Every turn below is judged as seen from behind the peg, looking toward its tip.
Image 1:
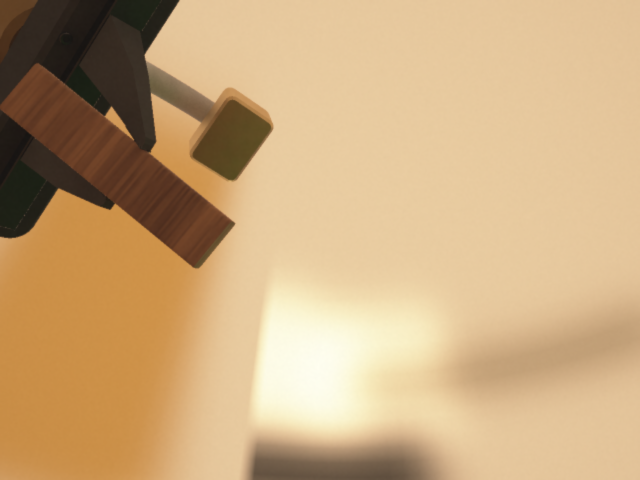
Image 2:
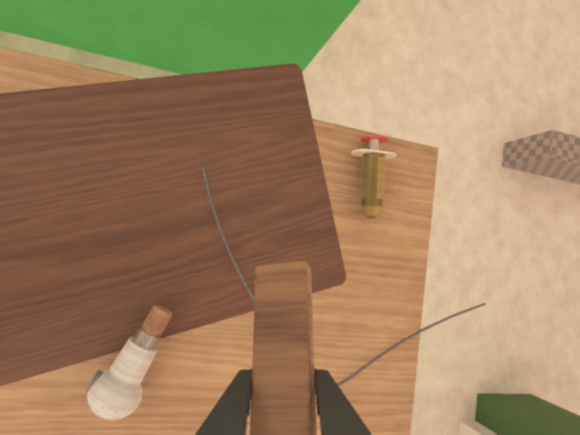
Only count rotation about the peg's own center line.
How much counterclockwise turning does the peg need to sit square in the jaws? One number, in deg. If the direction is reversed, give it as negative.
-16.3
